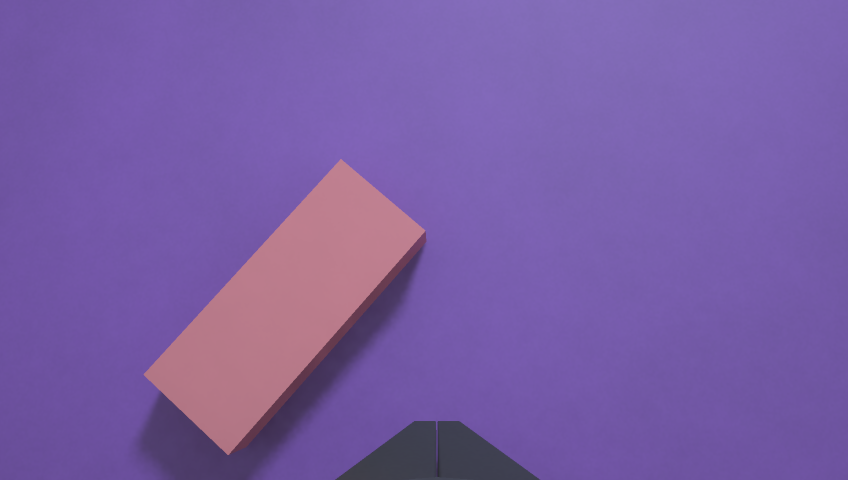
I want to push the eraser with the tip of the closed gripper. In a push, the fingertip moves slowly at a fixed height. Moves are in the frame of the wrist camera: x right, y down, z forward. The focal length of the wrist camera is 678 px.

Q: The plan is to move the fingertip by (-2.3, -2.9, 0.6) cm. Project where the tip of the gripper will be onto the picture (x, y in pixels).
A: (321, 279)

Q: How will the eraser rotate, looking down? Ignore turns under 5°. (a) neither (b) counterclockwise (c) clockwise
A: b
